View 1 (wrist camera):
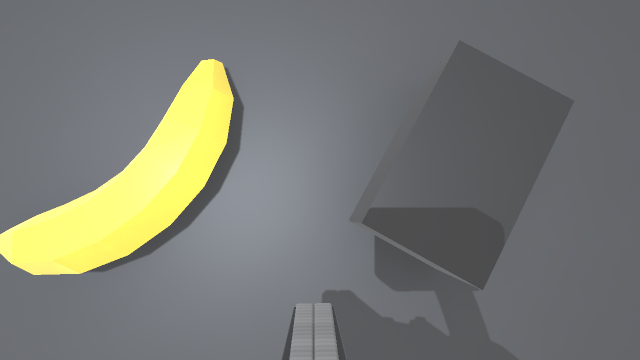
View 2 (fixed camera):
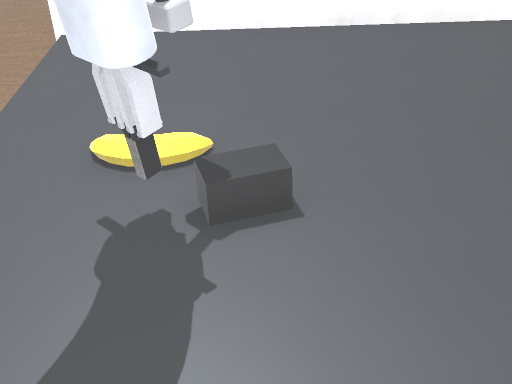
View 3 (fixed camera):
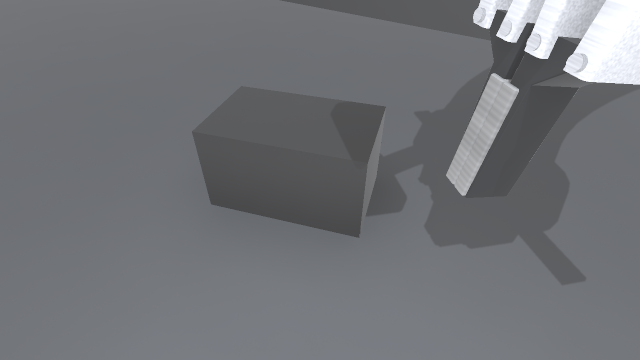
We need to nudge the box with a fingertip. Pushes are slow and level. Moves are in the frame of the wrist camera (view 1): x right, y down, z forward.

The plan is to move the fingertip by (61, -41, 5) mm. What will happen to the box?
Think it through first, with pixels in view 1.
The push goes from (314, 331) to (474, 217).
In view 1, it goes mostly right.
The center of mass is at (446, 168). Projected to the push's height, it's at (465, 162).
The push's line passes below the center of mass.
Pushing right, below the center of mass, turns it counterclockwise.
Answer: It slides, and turns counterclockwise by about 20° (seen from above).

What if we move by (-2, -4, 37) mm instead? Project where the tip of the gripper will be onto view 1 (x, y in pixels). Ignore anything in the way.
(311, 287)

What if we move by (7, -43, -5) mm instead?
(334, 217)
